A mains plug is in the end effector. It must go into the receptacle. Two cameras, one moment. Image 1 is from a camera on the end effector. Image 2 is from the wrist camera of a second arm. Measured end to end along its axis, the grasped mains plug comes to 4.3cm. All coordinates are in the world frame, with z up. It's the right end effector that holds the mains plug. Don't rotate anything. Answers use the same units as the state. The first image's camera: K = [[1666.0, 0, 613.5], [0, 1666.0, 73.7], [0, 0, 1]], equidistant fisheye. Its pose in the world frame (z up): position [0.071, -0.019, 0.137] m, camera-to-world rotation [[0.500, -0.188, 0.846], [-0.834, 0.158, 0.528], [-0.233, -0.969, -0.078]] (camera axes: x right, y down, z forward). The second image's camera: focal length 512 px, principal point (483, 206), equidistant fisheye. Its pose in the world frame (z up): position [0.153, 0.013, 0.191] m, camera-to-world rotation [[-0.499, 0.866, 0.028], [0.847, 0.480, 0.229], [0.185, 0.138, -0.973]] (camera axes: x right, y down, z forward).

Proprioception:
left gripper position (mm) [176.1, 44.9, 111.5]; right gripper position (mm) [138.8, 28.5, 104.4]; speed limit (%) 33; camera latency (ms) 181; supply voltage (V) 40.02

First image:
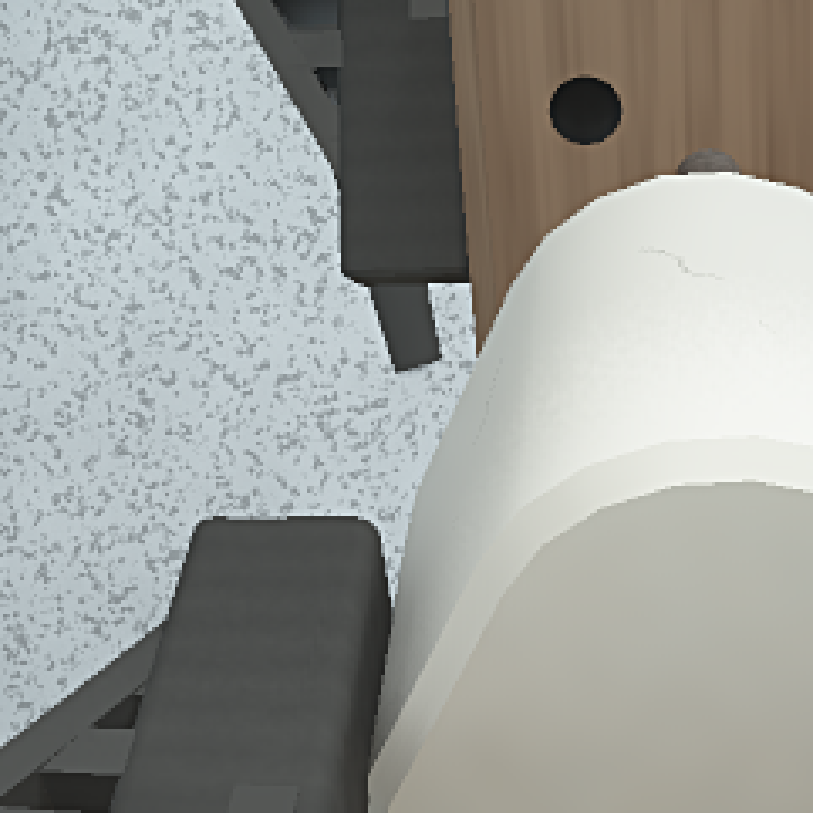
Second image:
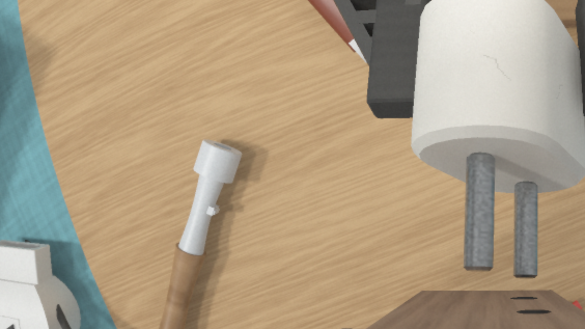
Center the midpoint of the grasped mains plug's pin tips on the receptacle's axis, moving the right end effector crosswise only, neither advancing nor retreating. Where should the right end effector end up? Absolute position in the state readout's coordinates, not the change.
[136.7, 31.2, 107.0]
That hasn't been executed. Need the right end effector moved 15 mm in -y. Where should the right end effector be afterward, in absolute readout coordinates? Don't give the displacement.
[138.8, 13.5, 104.4]
